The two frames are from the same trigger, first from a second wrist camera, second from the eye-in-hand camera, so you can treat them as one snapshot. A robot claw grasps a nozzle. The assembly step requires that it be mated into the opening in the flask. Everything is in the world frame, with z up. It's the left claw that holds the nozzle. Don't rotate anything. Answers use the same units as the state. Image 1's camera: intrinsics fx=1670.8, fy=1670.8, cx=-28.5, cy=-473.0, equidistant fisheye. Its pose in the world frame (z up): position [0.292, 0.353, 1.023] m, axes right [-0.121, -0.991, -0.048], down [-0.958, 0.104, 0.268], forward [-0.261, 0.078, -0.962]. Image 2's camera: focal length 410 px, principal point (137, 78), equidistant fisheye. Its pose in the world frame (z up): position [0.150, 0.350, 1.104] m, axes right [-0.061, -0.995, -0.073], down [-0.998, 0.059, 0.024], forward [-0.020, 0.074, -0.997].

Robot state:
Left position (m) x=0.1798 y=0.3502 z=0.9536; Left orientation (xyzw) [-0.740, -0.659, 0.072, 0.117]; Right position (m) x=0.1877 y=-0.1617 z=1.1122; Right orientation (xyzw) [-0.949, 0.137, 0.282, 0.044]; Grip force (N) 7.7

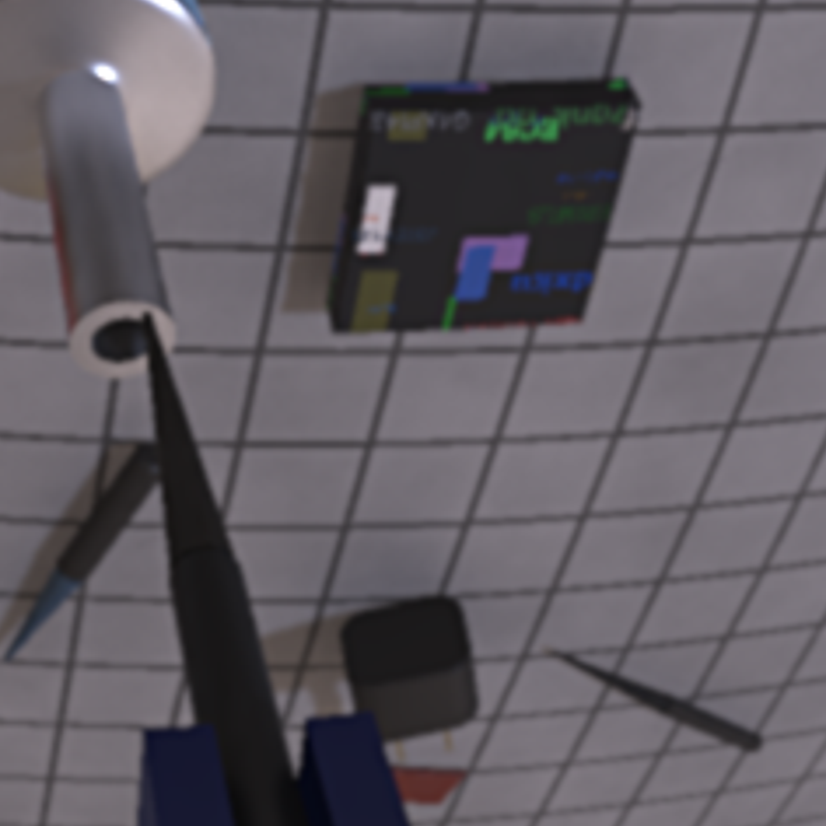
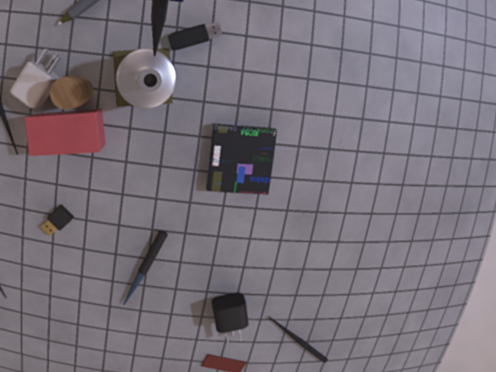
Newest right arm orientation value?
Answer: [-0.949, 0.137, 0.282, 0.044]
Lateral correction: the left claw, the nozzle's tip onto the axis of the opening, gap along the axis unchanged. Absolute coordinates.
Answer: x=0.1657 y=0.3527 z=0.9538
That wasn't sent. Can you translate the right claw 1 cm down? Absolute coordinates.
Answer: x=0.1877 y=-0.1617 z=1.1022
